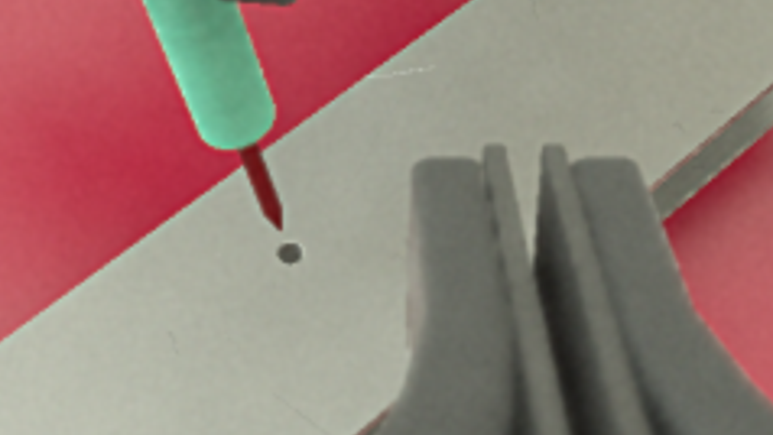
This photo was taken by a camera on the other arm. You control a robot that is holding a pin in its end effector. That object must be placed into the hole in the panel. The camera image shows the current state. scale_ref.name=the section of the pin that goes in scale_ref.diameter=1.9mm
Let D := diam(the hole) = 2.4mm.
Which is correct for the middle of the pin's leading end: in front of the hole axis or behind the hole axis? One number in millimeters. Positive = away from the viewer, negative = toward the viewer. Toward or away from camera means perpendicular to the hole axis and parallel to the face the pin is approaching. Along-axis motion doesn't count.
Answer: -2.1

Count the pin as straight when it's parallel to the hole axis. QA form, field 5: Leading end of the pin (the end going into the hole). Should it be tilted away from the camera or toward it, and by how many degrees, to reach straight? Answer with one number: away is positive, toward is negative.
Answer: 5°

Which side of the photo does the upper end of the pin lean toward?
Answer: The left.

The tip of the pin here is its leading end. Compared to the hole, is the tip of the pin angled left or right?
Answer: Right.

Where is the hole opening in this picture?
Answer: (290, 252)

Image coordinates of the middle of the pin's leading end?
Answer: (280, 230)

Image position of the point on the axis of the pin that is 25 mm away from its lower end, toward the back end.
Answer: (205, 39)

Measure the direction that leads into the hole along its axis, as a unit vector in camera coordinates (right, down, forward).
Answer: [0.00, 0.53, 0.85]

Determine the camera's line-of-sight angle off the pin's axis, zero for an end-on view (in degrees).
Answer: 40°

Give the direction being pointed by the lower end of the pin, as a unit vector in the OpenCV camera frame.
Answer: [0.21, 0.58, 0.79]

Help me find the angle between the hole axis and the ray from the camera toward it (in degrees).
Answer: 33°

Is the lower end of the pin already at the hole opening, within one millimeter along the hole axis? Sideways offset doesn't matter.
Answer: no

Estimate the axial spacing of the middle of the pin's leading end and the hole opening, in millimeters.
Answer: 7.1 mm

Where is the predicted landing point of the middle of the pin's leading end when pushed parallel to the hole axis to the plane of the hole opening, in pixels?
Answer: (283, 271)
